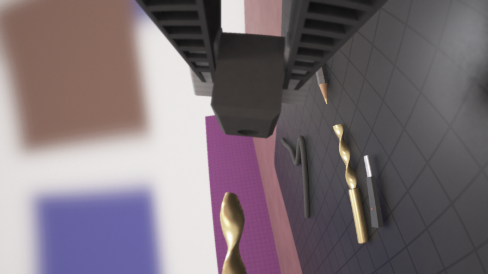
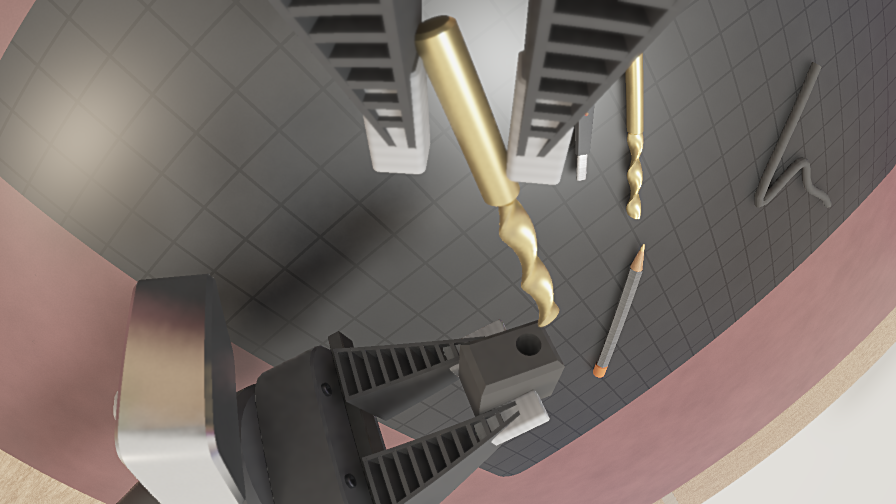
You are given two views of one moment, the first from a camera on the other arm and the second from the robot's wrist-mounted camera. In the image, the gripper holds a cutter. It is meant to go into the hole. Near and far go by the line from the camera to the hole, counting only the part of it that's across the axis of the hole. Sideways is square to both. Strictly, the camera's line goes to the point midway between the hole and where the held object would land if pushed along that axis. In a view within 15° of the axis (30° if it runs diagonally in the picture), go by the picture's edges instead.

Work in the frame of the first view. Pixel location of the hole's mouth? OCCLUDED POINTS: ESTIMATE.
[249, 132]
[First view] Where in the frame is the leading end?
[231, 195]
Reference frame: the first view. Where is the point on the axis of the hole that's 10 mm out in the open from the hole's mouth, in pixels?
[246, 162]
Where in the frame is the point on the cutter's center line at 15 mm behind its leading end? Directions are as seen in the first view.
[233, 241]
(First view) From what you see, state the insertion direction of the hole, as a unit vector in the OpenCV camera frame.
[0.10, -0.97, 0.21]
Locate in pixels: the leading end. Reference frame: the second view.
[548, 316]
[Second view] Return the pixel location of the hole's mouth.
[528, 344]
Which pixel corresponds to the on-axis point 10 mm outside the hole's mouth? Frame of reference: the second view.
[533, 328]
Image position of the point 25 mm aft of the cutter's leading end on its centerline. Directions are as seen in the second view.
[527, 261]
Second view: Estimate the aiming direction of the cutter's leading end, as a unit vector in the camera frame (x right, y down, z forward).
[0.35, 0.62, 0.70]
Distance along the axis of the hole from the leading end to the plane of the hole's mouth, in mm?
21 mm
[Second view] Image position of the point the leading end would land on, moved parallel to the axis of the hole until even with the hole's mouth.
[536, 352]
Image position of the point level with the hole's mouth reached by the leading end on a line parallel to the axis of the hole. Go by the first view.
[238, 132]
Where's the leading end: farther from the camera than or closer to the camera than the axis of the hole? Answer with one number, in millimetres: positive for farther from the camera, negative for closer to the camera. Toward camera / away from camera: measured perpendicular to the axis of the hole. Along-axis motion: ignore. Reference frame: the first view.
+1
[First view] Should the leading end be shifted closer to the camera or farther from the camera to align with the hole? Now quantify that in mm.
1 mm closer
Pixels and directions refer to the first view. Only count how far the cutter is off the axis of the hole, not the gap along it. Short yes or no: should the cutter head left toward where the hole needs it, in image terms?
No
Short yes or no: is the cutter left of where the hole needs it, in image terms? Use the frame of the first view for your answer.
Yes
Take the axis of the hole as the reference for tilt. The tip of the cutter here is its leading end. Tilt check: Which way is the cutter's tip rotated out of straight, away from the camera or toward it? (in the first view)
The tip is rotated 20° away from the camera.
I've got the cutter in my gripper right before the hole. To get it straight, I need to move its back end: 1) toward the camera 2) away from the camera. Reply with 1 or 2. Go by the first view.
2
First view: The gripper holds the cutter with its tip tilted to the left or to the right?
The tip is tilted to the left.
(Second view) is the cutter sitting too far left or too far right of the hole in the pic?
too far right
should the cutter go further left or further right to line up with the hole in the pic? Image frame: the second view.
further left
